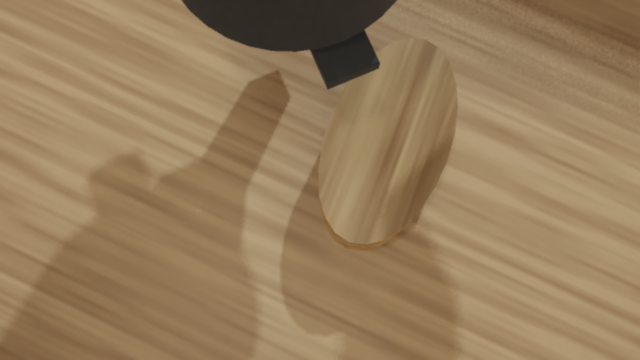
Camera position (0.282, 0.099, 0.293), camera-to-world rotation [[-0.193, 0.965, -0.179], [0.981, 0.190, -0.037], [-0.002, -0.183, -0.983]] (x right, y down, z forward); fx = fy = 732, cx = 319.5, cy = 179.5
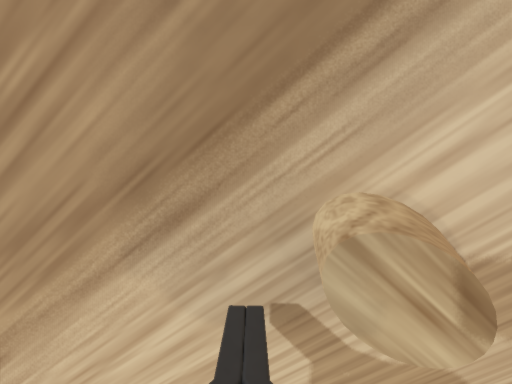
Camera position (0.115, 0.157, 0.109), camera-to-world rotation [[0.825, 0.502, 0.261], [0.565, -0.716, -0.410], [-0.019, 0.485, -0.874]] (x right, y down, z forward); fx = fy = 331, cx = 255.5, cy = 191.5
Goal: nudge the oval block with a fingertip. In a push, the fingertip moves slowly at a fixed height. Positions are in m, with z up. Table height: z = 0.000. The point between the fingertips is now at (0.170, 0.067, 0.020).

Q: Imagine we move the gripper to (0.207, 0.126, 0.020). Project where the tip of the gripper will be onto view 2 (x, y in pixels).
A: (428, 265)

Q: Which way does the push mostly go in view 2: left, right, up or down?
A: right

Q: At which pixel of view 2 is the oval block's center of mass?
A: (400, 283)

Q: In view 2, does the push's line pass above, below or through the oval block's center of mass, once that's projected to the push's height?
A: Above it

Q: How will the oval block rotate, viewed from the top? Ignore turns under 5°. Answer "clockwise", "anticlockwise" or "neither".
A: clockwise
